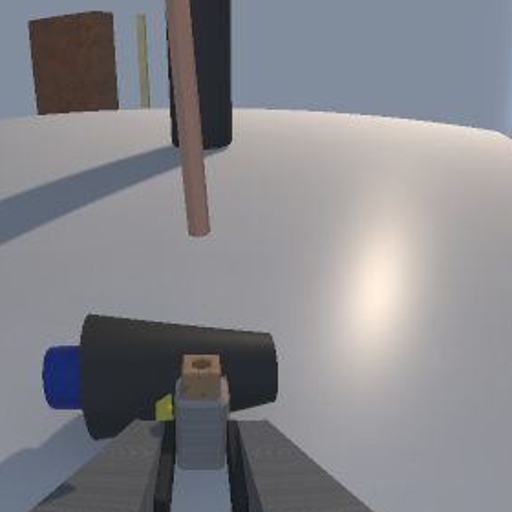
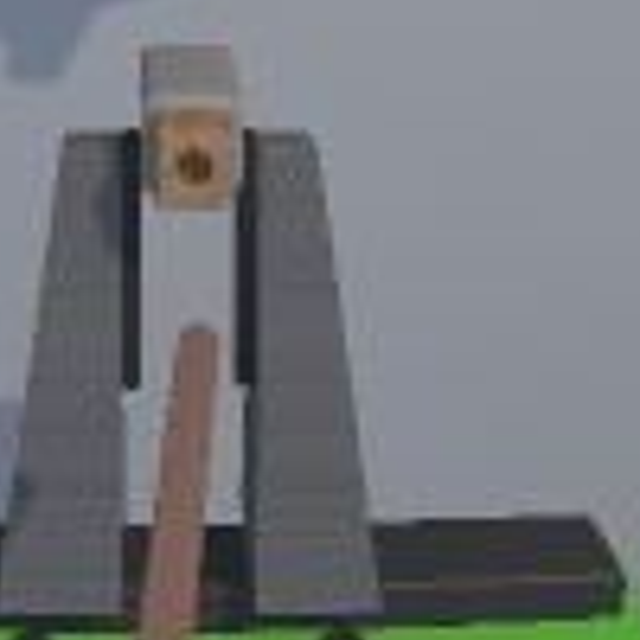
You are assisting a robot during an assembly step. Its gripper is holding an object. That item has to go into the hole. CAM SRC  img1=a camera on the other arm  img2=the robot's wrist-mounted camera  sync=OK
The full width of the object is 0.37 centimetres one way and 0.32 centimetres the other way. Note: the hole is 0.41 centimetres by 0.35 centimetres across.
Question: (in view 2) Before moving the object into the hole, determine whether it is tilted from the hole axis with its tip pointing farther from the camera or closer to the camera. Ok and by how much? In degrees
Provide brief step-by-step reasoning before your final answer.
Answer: Tip at (198, 339)
30 mm back along its center line: (171, 576)
If it were straight, that would be at (213, 556)
The difference has a component of 19.6 px farther from the camera
At about 12.15 px/mm, that's 19.6 / 12.15 = 1.6 mm
Its rear end leans asin(1.6 / 30) = 3° that way, so its tip points closer to the camera
=> Closer, 3°
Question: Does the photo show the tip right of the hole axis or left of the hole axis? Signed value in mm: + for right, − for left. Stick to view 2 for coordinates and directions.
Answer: -0.6
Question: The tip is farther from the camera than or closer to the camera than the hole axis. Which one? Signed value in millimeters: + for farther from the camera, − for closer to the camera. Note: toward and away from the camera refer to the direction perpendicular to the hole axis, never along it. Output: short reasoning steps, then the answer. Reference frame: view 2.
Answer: View 2: tip at (198, 339), hole at (193, 170)
View 1: tip at (199, 234), hole at (201, 363)
Let g be the gap along the axis, d the offset away from view 2's camera, and s the offset to the right in view 2
s ≈ -0.6 mm
In view 2 it looks 13.7 mm out along the axis: 0.38 g + 0.93 d = 13.7
In view 1 it looks 20.9 mm out along the axis: 0.87 g - 0.49 d + 0.04 s = 20.9
Solving: g = 26.3 mm, d = 4.0 mm
=> 4.0
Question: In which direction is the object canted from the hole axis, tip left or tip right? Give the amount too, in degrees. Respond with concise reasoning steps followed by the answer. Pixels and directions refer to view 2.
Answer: Tip at (198, 339)
30 mm back along its center line: (171, 576)
If it were straight, that would be at (213, 556)
The difference has a component of 43.3 px left
At about 15.32 px/mm, that's 43.3 / 15.32 = 2.8 mm
Its rear end leans asin(2.8 / 30) = 5° that way, so its tip points right
=> Right, 5°
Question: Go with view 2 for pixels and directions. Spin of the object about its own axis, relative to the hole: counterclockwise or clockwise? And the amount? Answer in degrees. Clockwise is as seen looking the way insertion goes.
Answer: Hard to tell from this view: somewhere between 31° clockwise and 11° counterclockwise. A closer look or another angle would help.
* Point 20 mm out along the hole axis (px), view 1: (201, 263)
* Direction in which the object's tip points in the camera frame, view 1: [0.09, 0.92, 0.37]
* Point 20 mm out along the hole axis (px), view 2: (200, 260)
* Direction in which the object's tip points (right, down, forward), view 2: [0.10, -0.41, 0.91]
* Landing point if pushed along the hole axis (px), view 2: (190, 209)
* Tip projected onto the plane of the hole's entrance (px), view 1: (199, 374)
